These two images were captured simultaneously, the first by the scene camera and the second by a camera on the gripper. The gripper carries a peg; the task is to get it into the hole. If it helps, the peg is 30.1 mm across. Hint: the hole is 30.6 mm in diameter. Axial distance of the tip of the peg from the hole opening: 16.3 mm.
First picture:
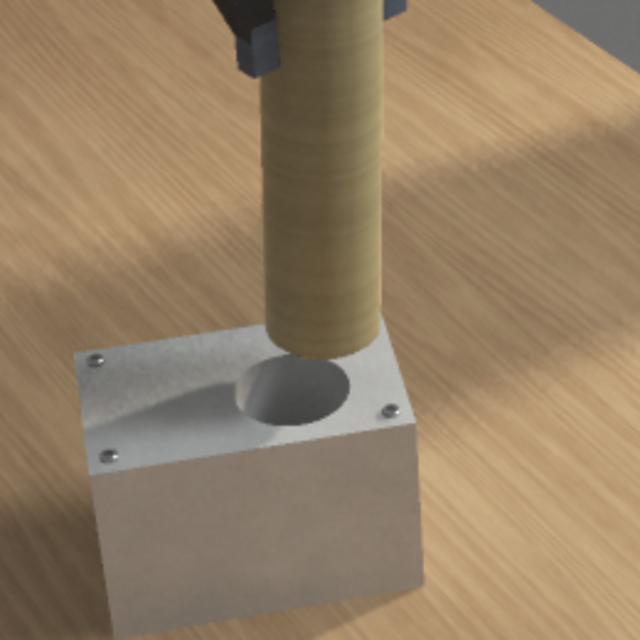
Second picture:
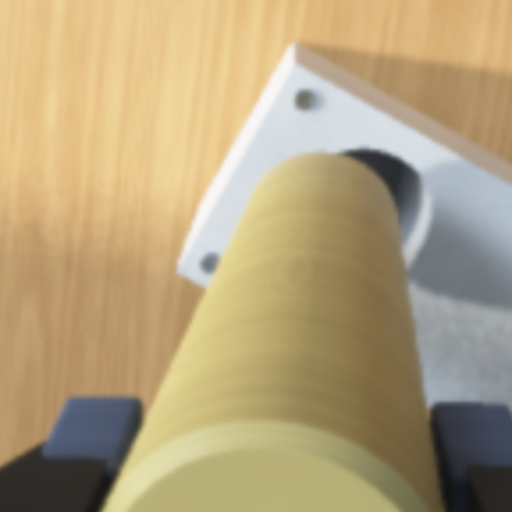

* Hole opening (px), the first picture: [292, 389]
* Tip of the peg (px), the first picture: [323, 330]
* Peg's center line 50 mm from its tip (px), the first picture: [321, 165]
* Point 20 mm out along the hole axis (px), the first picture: [286, 328]
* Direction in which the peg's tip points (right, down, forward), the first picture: [-0.02, 0.86, 0.51]
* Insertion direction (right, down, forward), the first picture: [0.03, 0.84, 0.55]
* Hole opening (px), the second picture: [362, 218]
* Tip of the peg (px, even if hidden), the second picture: [321, 225]
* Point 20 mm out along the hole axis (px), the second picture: [370, 245]
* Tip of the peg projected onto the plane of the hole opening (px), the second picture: [318, 204]
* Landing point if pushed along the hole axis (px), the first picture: [326, 379]
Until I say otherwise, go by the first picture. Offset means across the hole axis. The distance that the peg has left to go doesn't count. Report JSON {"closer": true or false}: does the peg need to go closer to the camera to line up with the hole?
{"closer": true}
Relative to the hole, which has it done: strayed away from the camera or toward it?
away
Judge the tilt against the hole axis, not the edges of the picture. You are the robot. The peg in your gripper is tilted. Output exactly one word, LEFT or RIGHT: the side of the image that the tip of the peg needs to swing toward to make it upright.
RIGHT
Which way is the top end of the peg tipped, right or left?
It's tipped right.
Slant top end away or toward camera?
toward
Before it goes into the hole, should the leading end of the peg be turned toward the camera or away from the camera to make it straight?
away
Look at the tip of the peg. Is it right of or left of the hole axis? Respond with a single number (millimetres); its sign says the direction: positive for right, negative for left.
9
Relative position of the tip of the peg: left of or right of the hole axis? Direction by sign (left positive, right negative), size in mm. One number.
-9
